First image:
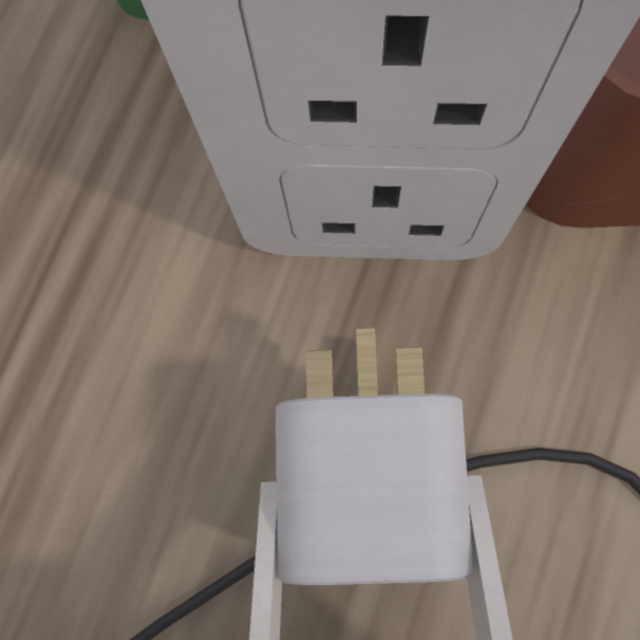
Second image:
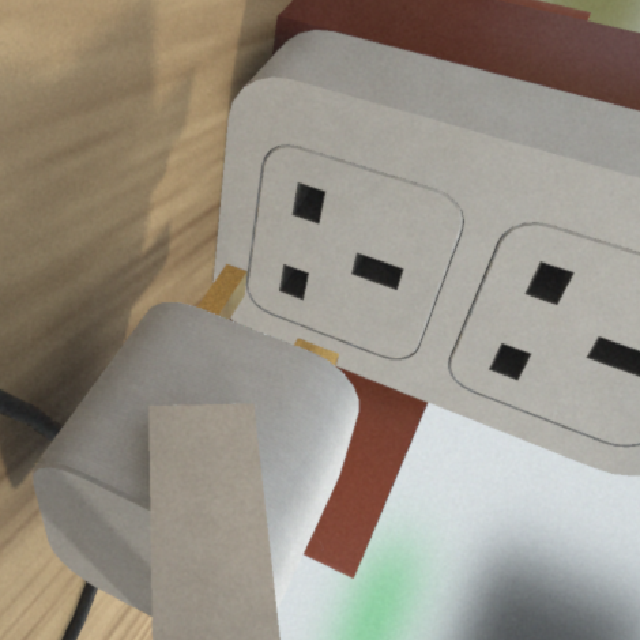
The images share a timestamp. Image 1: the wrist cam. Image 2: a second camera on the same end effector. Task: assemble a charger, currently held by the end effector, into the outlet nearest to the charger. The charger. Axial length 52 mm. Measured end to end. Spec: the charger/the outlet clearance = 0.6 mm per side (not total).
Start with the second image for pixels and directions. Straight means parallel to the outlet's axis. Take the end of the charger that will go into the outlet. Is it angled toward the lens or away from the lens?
Toward the lens

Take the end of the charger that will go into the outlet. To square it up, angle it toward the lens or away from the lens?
Away from the lens

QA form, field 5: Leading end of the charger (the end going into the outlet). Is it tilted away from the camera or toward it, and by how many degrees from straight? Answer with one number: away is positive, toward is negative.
-4°

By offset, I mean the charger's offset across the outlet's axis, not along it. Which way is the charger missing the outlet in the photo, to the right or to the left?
It's missing it to the left.

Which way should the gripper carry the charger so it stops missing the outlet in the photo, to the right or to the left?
It should carry it to the right.

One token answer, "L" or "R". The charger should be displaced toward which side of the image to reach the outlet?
R

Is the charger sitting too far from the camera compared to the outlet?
No

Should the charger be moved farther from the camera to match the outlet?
Yes
